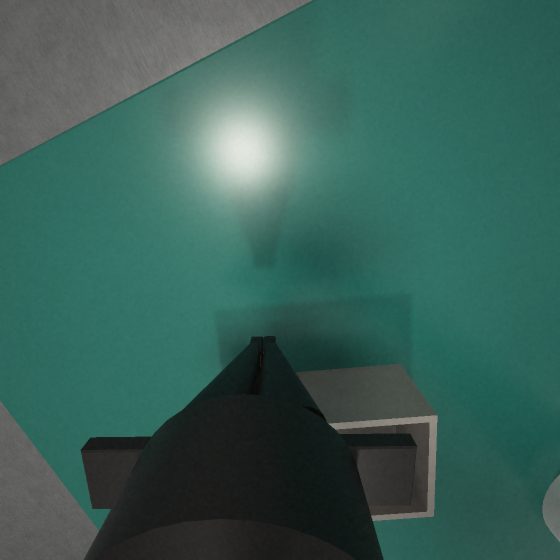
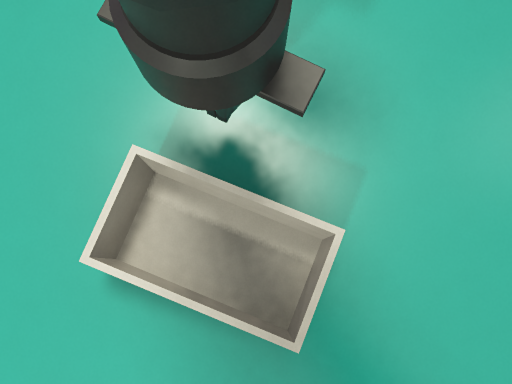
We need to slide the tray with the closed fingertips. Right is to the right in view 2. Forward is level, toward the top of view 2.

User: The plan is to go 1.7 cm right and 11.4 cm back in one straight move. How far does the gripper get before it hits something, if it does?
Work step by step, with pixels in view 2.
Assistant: Path of the gripper's tip: [222, 107] to [251, 310]
Height above the table: 4.4 cm to 4.4 cm
After 3.7 cm, a finger hits the tray at [234, 185].
Answer: About 3.7 cm
